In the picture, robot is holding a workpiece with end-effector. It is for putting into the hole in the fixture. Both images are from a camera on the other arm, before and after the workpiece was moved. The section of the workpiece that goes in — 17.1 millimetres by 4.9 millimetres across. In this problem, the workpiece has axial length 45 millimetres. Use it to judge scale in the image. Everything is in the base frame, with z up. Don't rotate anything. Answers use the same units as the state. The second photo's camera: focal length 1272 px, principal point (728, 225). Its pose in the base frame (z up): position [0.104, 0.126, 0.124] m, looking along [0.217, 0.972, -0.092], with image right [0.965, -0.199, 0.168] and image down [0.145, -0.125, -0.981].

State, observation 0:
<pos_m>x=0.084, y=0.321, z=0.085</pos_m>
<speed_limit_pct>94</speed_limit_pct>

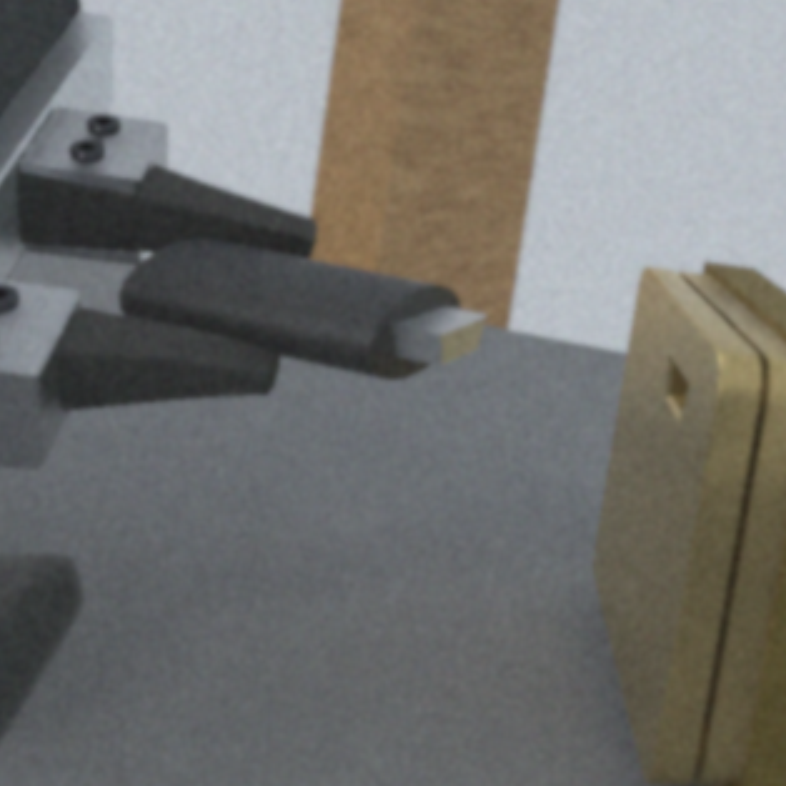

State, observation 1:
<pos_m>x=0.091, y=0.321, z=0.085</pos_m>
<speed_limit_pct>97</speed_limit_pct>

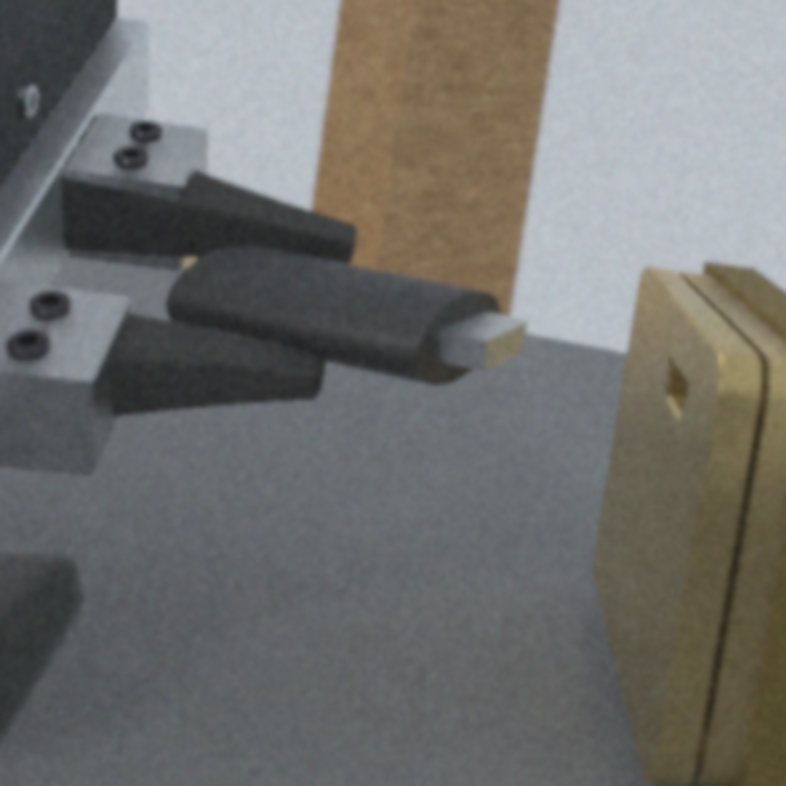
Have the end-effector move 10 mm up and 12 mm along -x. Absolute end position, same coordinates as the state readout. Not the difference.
x=0.079, y=0.321, z=0.095
